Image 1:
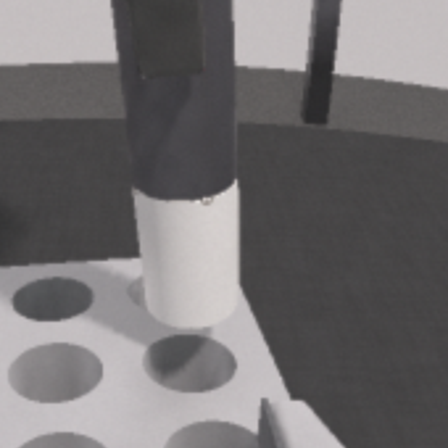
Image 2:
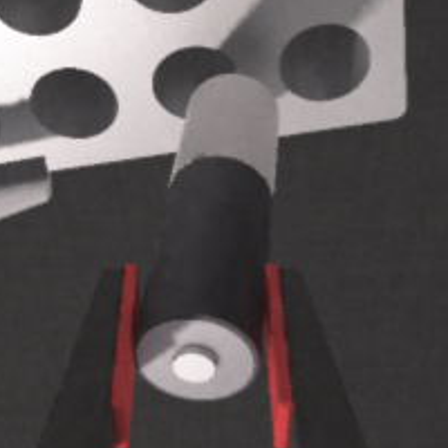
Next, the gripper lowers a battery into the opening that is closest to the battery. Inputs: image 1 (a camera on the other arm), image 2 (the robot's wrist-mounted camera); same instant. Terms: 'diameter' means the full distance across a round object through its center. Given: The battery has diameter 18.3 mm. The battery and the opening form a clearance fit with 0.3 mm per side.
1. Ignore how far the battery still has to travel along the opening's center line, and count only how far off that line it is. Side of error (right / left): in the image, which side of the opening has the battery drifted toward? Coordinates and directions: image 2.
Right
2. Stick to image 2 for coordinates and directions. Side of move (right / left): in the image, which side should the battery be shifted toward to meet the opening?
Left
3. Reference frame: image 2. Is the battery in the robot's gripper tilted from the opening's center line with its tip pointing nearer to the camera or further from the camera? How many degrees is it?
Further, 6°
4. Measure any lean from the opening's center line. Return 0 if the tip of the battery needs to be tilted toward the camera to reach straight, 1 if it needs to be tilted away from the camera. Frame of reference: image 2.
0
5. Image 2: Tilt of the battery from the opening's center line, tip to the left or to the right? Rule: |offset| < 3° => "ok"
Right
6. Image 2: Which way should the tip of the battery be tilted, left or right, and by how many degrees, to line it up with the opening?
Left, 7 degrees
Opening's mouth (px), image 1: [189, 362]
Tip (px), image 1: [192, 299]
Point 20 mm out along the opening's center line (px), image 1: [195, 275]
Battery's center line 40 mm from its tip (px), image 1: [180, 112]
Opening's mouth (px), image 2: [196, 84]
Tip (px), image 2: [233, 113]
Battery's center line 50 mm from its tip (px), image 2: [206, 286]
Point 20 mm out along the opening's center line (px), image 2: [196, 146]
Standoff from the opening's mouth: 10 mm
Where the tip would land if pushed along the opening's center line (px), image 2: [232, 84]
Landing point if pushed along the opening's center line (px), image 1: [189, 340]
